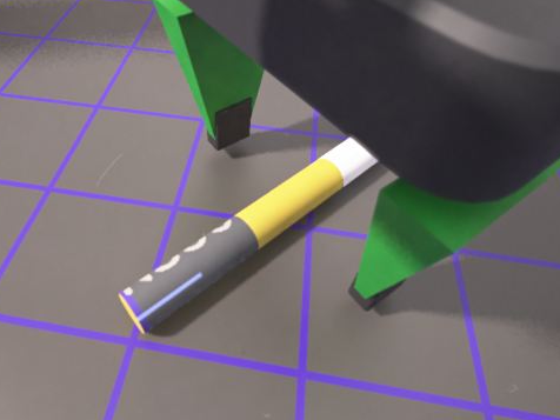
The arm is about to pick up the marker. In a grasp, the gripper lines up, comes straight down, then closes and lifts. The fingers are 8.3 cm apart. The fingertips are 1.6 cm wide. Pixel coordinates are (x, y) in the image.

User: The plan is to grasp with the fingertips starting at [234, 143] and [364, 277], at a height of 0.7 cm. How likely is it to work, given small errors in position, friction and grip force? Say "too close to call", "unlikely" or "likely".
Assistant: likely
